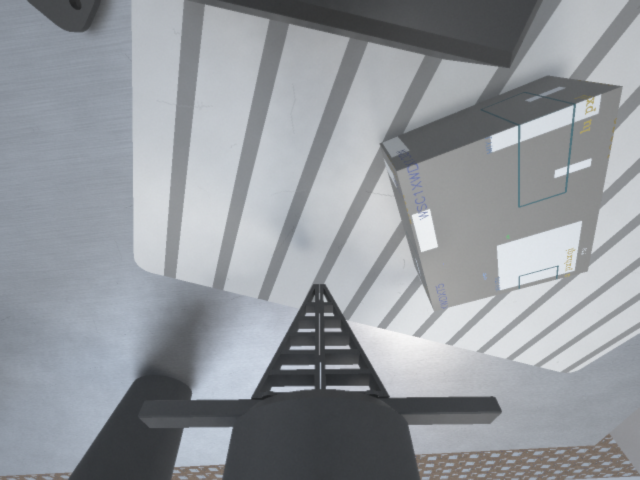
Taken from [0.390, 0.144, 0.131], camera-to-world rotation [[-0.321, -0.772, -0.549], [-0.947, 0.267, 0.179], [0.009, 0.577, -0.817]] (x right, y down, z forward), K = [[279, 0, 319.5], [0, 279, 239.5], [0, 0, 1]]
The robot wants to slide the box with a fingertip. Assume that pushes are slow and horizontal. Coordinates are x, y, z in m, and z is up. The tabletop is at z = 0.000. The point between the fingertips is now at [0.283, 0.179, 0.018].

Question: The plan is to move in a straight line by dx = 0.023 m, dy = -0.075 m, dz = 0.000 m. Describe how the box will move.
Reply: It slides along with almost no turn.

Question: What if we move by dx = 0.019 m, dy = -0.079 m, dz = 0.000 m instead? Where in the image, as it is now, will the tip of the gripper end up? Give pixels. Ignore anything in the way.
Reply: [462, 221]
